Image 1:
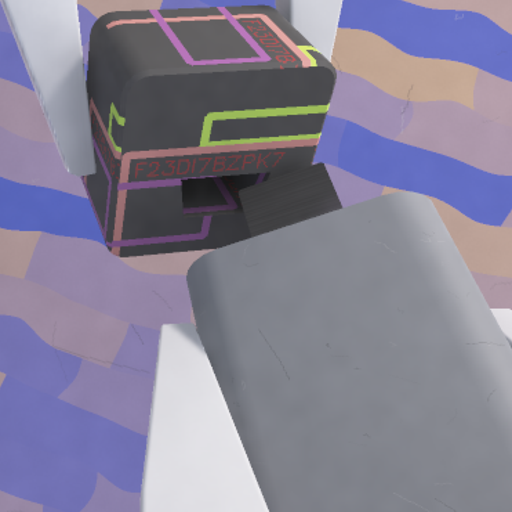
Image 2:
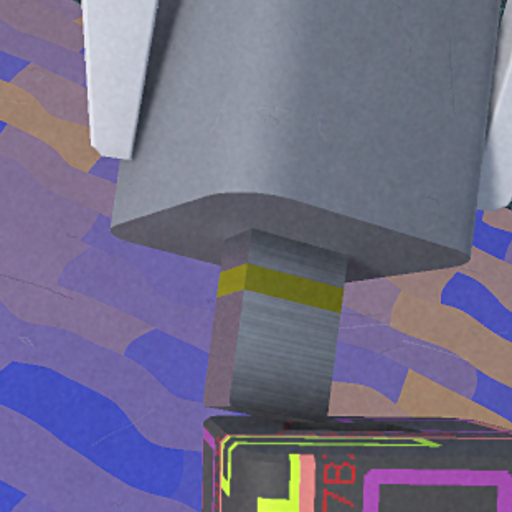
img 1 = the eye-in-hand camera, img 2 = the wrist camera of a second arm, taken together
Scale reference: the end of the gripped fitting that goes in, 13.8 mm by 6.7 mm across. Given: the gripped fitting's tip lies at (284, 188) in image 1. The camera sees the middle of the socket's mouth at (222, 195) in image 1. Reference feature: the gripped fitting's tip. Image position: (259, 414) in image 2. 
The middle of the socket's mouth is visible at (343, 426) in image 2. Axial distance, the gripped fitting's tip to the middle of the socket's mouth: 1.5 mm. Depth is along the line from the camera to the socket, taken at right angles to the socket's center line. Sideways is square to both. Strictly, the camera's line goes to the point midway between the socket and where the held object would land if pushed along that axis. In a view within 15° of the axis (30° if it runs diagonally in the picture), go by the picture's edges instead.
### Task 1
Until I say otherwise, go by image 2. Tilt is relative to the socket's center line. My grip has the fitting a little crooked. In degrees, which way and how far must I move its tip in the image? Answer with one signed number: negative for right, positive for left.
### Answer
-5°
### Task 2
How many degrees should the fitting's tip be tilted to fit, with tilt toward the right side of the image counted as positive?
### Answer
5°
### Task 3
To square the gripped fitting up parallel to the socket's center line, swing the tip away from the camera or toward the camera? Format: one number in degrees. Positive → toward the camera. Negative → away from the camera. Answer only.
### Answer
-10
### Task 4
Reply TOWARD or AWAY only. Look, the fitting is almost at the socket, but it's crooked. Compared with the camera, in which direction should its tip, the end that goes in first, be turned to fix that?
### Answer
AWAY
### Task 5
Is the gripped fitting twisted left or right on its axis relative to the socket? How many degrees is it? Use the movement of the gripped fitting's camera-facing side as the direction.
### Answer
Right, 28 degrees
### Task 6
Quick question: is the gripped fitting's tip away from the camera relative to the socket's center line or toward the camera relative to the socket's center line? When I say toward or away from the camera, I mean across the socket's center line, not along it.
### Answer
Toward
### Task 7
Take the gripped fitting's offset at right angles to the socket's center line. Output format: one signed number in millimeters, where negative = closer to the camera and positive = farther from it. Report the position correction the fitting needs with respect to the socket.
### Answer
4
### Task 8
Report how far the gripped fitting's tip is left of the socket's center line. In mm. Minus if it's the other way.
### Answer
9
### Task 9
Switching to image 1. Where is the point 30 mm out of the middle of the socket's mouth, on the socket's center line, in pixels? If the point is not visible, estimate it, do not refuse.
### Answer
(302, 328)
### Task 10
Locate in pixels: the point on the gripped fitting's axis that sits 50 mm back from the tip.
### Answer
(392, 488)
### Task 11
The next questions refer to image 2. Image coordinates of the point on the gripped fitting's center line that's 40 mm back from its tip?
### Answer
(303, 74)
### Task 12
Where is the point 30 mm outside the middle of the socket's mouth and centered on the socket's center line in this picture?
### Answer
(352, 161)
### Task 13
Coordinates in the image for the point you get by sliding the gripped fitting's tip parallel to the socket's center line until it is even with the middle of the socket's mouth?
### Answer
(259, 427)
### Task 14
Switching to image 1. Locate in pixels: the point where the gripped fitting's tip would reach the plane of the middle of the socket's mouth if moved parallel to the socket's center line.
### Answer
(280, 183)
